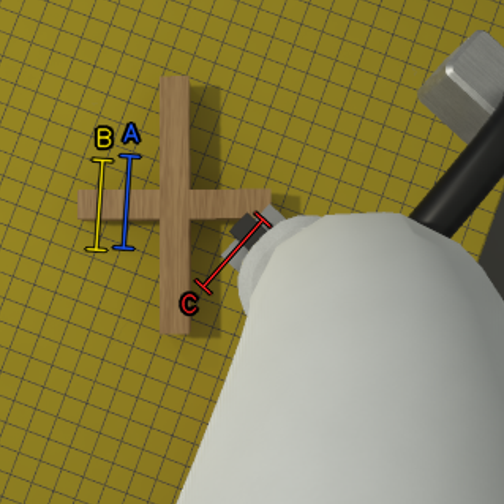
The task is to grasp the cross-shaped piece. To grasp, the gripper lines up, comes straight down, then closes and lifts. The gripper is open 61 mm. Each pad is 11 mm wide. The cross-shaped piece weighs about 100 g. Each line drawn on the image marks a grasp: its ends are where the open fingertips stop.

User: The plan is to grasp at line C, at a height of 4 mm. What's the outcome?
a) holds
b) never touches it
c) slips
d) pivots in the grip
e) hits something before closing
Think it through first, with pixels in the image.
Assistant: Open fingertips: (203, 286) and (262, 219)
Way in: a finger hits the cross-shaped piece at (260, 211).
Answer: e
